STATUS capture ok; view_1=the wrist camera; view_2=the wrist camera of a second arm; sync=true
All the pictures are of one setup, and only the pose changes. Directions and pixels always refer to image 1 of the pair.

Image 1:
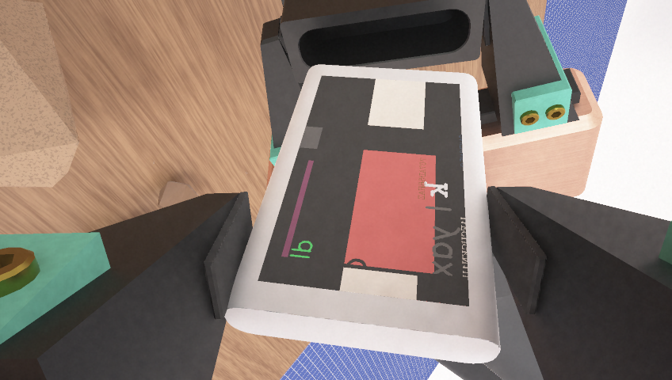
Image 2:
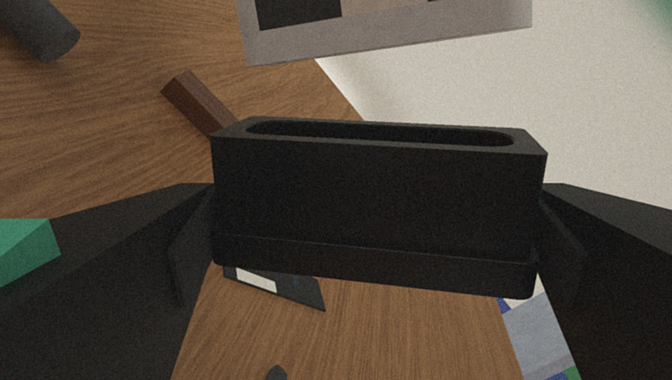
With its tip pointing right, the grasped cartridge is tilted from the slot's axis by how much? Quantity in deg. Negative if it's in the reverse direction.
+8
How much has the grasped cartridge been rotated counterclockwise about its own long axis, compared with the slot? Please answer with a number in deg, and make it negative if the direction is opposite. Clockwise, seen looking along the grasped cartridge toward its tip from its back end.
-7
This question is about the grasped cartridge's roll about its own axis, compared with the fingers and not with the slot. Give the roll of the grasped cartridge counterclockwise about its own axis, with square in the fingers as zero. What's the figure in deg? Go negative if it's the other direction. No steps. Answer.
0
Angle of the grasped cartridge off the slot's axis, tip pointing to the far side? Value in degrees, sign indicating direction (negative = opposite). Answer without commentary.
+2
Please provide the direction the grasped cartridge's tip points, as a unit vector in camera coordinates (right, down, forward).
[0.15, -0.75, 0.64]

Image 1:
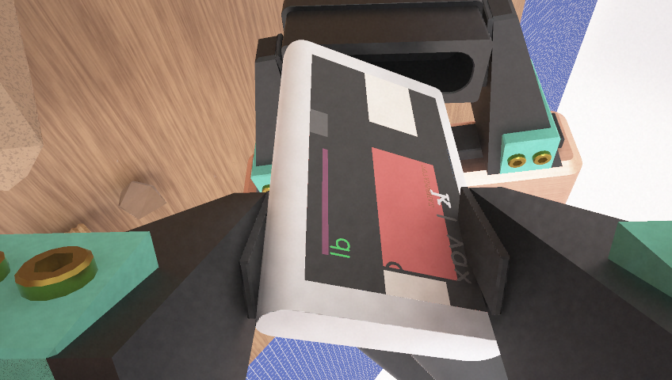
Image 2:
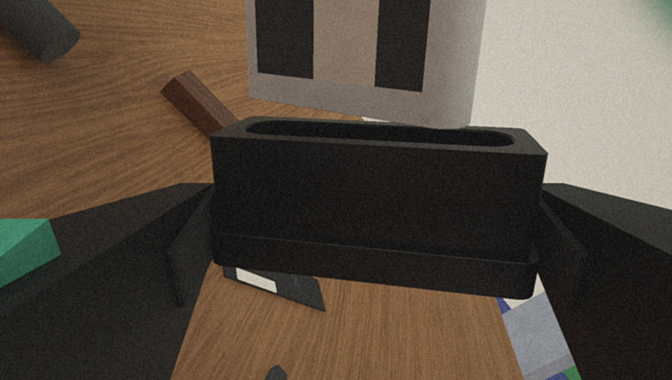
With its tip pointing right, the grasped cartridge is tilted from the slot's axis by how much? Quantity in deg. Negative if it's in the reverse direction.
-1
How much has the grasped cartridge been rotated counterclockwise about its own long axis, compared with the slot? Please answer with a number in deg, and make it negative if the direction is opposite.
-25
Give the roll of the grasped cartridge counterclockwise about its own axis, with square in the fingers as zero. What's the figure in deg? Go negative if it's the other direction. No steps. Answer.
-25
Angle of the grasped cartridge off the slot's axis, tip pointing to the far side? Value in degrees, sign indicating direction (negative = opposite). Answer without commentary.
-1
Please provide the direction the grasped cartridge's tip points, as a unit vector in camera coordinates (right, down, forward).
[-0.03, -0.78, 0.63]

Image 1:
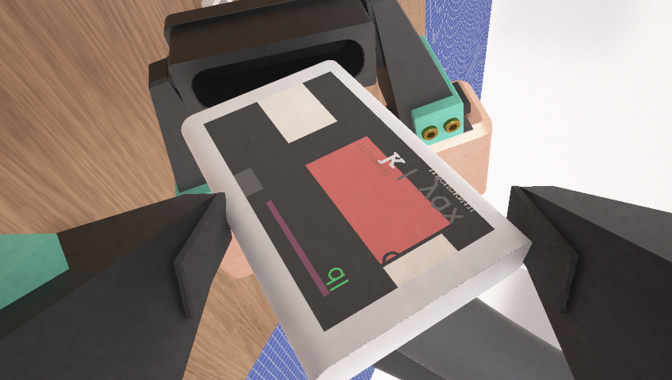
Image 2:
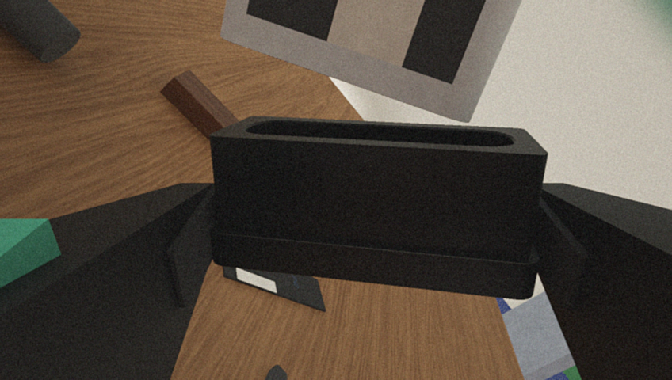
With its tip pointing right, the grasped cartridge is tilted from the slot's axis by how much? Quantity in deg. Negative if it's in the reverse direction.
-17
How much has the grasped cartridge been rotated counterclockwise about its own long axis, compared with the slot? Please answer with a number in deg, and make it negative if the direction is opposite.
-1
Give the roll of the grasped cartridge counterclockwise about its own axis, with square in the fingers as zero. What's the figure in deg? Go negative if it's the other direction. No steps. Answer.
+4
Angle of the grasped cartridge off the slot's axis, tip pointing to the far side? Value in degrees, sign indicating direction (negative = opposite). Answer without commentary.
+1
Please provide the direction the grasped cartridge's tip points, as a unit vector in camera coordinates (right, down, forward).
[-0.51, -0.63, 0.59]
